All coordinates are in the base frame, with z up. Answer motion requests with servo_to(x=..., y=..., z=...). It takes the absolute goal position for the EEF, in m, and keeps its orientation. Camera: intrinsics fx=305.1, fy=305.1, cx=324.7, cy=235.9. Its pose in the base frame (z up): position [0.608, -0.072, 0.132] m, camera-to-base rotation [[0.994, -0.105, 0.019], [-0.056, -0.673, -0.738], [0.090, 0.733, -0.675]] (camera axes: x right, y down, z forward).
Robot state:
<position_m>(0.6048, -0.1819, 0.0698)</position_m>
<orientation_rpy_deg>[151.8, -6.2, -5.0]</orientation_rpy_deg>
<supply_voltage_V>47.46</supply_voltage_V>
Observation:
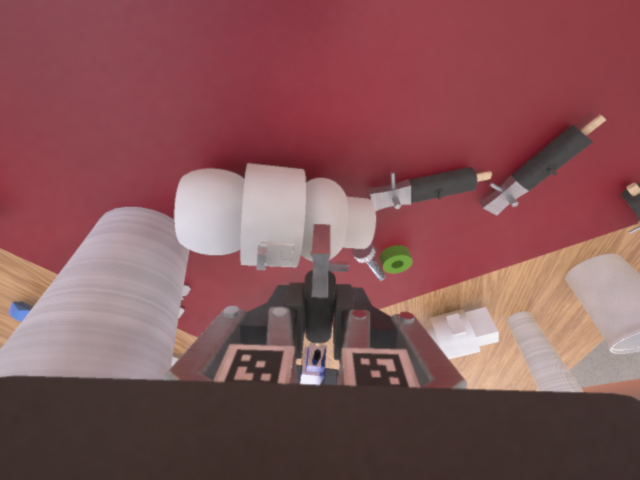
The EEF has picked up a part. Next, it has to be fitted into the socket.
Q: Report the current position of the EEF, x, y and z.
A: (0.6048, -0.1819, 0.0698)
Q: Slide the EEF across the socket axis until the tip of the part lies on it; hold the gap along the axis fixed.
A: servo_to(x=0.6065, y=-0.1824, z=0.0710)
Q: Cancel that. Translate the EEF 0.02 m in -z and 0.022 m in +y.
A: servo_to(x=0.6048, y=-0.1599, z=0.0498)
